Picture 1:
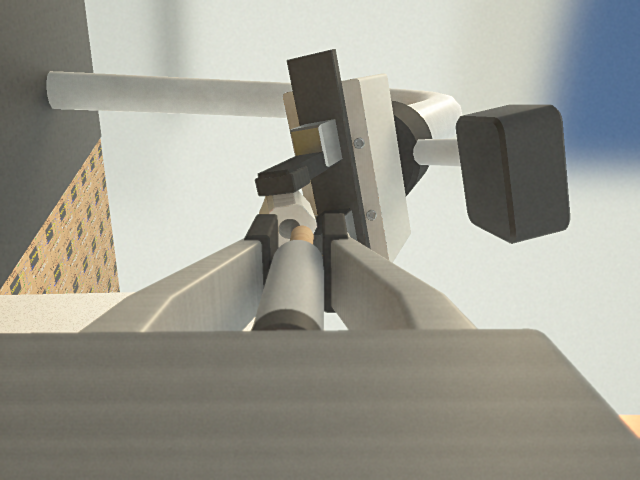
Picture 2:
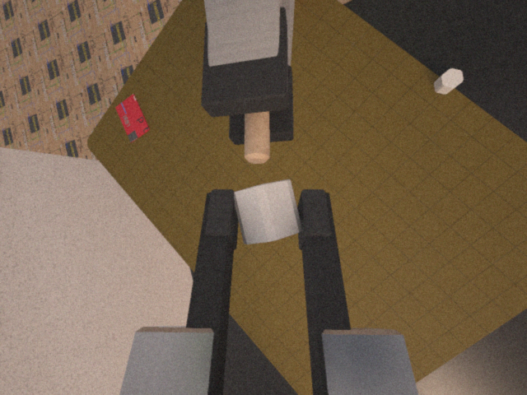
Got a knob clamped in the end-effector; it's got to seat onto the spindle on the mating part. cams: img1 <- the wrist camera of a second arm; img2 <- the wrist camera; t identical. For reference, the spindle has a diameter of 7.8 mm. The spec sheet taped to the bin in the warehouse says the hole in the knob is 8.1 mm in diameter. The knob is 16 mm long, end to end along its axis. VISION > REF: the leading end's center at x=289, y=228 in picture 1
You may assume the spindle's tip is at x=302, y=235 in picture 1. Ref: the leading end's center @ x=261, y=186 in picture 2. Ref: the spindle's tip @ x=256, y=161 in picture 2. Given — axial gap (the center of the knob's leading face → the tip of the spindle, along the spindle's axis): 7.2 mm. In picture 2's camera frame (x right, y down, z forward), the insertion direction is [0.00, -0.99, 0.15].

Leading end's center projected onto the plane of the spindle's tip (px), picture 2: x=261, y=165
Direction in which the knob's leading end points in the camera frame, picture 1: [0.16, 0.46, -0.87]
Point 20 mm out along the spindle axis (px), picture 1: x=304, y=221
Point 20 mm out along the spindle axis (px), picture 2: x=256, y=226
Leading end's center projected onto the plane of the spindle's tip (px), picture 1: x=288, y=234
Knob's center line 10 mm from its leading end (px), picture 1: x=286, y=217
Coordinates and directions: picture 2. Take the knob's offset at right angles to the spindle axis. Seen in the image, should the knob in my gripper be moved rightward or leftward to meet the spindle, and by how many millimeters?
Leftward, 2 mm
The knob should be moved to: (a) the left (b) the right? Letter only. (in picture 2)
a
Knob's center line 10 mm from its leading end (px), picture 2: x=268, y=216
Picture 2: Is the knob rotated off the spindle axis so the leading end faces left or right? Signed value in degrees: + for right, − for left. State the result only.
-14
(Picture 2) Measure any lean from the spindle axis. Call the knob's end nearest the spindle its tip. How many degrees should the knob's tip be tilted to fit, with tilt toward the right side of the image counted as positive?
14°
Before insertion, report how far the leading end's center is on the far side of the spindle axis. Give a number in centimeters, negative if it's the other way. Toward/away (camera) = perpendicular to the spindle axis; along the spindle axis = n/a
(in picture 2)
0.5
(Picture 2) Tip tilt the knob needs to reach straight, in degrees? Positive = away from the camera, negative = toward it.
+7°
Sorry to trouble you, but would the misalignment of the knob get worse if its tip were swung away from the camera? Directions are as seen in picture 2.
No
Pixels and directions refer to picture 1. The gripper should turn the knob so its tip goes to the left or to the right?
So the tip goes to the left.
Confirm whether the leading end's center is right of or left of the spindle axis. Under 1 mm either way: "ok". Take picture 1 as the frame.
Left
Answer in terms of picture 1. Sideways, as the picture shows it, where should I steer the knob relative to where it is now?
Further right
